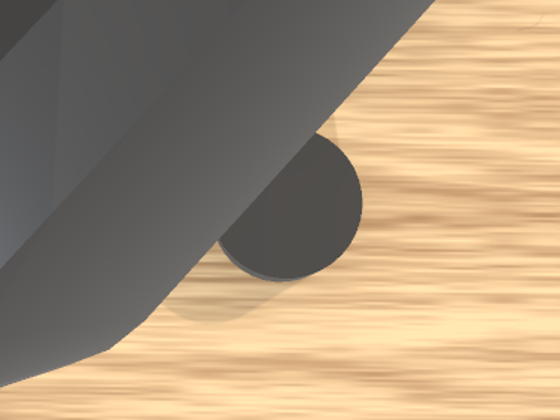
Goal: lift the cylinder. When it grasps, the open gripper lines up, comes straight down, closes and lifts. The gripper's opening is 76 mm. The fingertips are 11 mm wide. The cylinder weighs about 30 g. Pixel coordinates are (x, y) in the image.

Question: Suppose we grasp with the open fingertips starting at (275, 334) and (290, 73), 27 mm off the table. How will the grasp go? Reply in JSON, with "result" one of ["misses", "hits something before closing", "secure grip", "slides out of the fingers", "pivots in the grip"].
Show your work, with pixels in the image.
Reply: Way in: clear.
Between the pads: nothing. They close 7 mm short of it.
Answer: {"result": "misses"}
